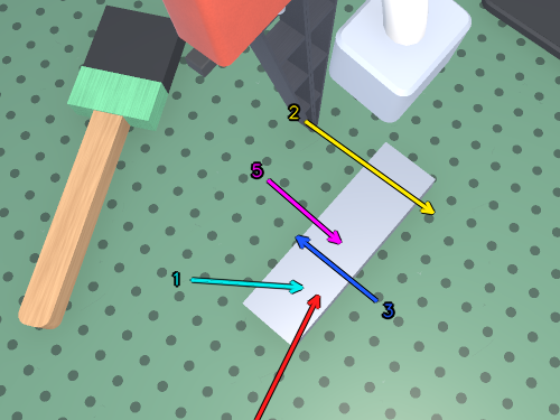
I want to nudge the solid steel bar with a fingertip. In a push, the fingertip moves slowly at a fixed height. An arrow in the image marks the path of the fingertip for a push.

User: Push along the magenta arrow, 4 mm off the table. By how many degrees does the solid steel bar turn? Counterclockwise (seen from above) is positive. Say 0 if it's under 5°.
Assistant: 0
